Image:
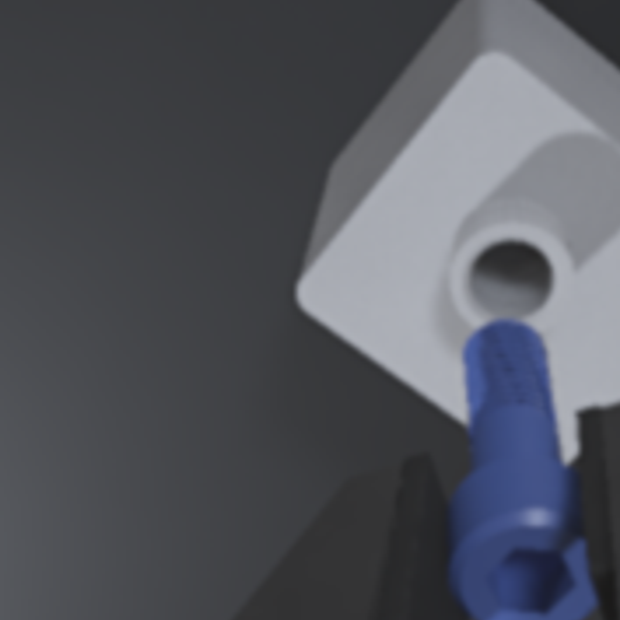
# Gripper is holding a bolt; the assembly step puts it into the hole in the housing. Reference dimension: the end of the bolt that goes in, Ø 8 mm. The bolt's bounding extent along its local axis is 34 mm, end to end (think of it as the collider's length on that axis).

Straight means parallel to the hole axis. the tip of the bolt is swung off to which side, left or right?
left

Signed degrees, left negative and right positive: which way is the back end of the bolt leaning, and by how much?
+2°

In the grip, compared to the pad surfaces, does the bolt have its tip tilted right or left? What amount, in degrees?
left, 1 degree

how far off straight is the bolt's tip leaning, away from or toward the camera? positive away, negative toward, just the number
-7°

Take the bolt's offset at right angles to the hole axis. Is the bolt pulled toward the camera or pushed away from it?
pulled

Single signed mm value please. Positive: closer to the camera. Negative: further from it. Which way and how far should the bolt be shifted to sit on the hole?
-3.5

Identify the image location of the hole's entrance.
(512, 282)

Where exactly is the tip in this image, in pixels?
(504, 353)

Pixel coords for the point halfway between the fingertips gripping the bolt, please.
(523, 493)

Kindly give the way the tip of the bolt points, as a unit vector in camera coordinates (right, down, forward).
[-0.06, -0.57, 0.82]

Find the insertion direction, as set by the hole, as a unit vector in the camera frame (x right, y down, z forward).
[-0.02, -0.46, 0.89]

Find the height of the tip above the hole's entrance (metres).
0.0270 m

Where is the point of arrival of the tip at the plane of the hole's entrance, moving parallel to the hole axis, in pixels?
(501, 252)
